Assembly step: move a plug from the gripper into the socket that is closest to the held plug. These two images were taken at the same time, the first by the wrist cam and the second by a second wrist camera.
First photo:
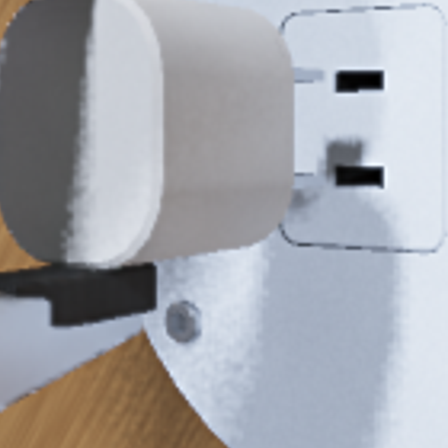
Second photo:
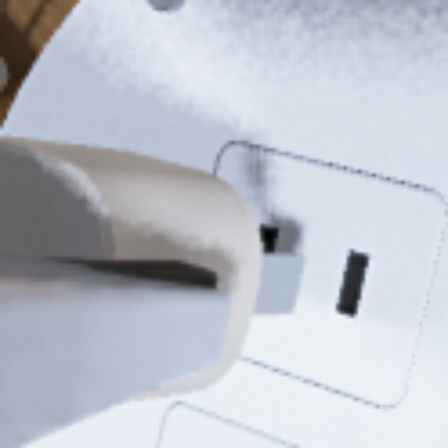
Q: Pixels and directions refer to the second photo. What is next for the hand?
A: It's lined up and straight, so slide it straight in.
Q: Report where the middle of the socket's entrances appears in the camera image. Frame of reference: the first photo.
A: (358, 128)
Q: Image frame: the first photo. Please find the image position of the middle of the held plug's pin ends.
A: (305, 128)
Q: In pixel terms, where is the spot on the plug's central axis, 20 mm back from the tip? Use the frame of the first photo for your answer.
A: (204, 128)
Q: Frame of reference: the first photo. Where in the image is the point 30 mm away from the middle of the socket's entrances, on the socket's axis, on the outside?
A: (221, 129)
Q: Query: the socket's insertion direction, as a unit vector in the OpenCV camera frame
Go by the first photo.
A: [0.54, 0.00, 0.84]
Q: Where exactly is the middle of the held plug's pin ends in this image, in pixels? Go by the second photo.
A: (248, 269)
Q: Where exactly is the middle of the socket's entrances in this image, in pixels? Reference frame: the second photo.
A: (306, 270)
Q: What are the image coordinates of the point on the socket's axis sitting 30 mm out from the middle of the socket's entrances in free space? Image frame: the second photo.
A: (151, 271)
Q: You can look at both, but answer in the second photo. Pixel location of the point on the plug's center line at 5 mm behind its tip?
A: (222, 269)
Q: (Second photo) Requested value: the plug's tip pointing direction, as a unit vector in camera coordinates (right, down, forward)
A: [0.54, 0.00, 0.84]
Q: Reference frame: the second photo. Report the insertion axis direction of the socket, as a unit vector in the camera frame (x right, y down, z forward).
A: [0.54, 0.00, 0.84]
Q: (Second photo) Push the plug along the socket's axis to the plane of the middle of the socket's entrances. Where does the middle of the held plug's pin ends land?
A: (308, 269)
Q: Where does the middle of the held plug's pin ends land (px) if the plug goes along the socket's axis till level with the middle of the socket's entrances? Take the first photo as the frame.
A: (357, 128)
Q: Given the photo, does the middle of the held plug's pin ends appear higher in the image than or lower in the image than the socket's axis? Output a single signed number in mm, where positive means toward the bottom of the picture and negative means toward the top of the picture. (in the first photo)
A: -0.1
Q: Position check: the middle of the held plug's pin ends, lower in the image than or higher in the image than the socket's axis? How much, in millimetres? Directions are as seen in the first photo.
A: 0.1 mm higher
